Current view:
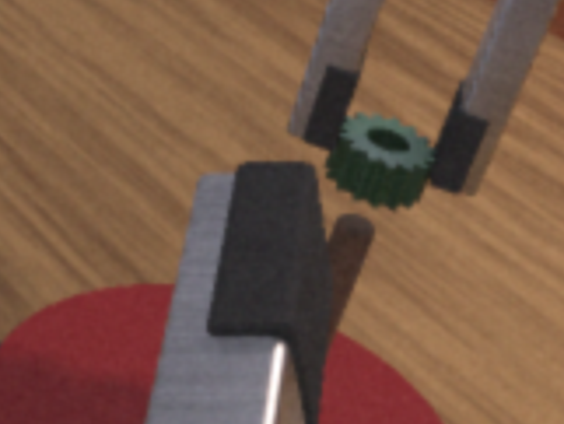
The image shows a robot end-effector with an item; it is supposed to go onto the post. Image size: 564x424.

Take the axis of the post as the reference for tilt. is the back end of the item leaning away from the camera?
no
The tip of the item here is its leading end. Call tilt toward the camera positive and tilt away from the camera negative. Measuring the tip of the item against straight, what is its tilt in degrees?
-6°
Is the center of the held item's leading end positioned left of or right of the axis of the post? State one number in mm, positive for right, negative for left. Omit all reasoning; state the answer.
-0.1
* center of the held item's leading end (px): (372, 181)
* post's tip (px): (357, 221)
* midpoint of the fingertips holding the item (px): (384, 150)
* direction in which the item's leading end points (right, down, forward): [-0.36, 0.80, 0.49]
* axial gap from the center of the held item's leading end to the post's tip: 12.7 mm
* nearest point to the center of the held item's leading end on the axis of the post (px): (373, 179)
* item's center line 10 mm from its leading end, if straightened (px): (386, 146)
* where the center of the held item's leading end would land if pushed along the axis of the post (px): (356, 223)
